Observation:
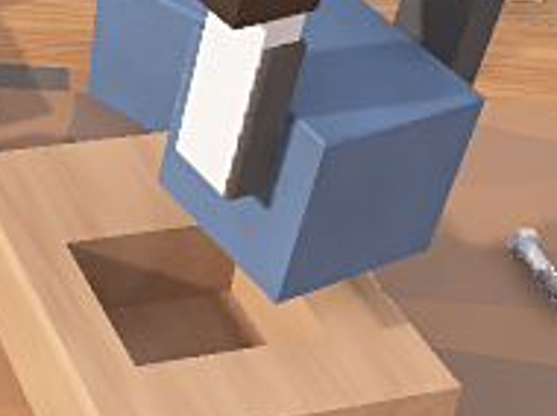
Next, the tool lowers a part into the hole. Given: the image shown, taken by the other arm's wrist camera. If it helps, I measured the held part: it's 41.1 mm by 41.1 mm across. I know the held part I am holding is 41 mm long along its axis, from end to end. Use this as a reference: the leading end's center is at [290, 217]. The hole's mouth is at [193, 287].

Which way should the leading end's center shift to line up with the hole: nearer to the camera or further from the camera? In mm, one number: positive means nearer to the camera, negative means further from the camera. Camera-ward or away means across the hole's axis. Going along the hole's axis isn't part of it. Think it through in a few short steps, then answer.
Leading end at [290, 217], hole at [193, 287]
Gap along the axis ≈ 15.4 mm
Pushed straight in, it lands at [279, 276]
Its miss has a component of 26.3 px further from the camera
Scale that way ≈ 2.74 px/mm
Offset = 26.3 / 2.74 = 9.6 mm
Final answer: 9.6

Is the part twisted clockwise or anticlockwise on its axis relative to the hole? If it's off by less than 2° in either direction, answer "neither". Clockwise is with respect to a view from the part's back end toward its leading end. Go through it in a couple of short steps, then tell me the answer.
Across its leading end, its midline runs from [234, 162] to [351, 276]
Matched to the hole, that would run from [252, 159] to [331, 281]
So it's rolled about 14° anticlockwise
Final answer: anticlockwise

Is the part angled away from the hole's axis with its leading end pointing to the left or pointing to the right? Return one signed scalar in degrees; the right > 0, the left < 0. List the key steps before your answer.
Leading end at [290, 217]
30 mm back along its center line: [325, 103]
If it were straight, that would be at [313, 95]
The difference has a component of 12.8 px to the right
At about 5.08 px/mm, that's 12.8 / 5.08 = 2.5 mm
Its back end leans asin(2.5 / 30) = 5° that way, so its leading end points to the left
Final answer: -5

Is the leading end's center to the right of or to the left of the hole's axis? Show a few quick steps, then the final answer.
Leading end at [290, 217], hole at [193, 287]
Gap along the axis ≈ 15.4 mm
Pushed straight in, it lands at [279, 276]
Its miss has a component of 83.2 px to the right
Scale that way ≈ 4.71 px/mm
Offset = 83.2 / 4.71 = 17.7 mm
Final answer: right

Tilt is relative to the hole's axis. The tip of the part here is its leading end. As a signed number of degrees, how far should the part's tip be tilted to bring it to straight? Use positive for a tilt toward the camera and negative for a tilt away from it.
+5°
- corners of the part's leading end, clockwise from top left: [160, 184], [303, 142], [422, 251], [275, 304]
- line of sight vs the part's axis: 52°
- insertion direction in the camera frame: [-0.06, 0.84, 0.54]
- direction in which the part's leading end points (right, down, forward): [-0.13, 0.78, 0.62]
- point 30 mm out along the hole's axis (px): [210, 169]
